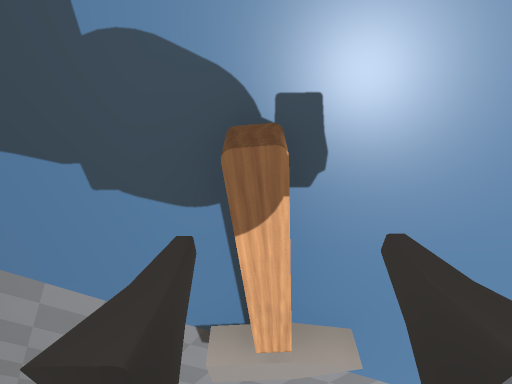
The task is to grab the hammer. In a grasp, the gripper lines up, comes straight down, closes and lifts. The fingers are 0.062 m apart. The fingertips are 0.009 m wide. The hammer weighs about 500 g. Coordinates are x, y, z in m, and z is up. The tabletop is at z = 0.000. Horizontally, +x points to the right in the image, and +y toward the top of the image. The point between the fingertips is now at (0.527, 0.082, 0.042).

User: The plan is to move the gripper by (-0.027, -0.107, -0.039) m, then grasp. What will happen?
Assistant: A finger hits the hammer on the way in.
